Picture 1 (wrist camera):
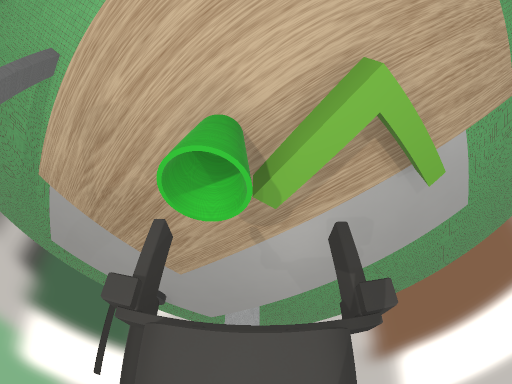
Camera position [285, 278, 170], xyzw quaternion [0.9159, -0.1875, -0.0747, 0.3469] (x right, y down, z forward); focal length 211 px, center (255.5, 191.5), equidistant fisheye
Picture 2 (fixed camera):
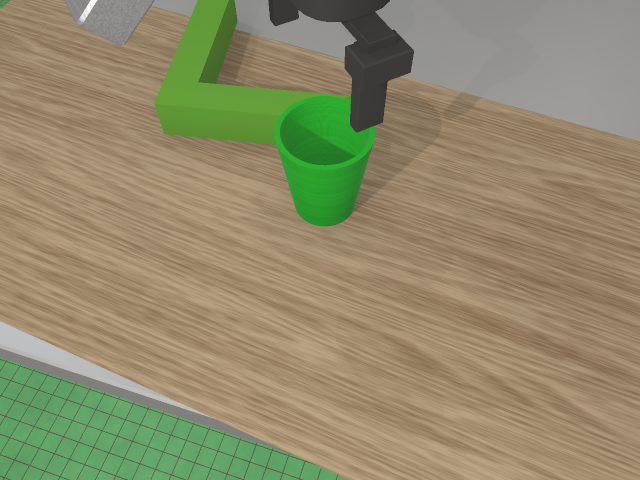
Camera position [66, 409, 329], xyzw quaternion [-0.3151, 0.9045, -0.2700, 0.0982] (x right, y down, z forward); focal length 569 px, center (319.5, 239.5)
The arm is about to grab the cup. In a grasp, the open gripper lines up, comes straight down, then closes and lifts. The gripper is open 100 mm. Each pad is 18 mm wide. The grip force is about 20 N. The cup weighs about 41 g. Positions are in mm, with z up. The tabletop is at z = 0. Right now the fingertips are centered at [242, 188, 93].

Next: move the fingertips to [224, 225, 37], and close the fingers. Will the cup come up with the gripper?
Yes.

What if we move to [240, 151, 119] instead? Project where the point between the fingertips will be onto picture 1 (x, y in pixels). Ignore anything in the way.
[269, 293]

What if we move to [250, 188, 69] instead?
[261, 199]

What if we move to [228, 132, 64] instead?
[263, 244]

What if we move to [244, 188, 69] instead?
[253, 202]
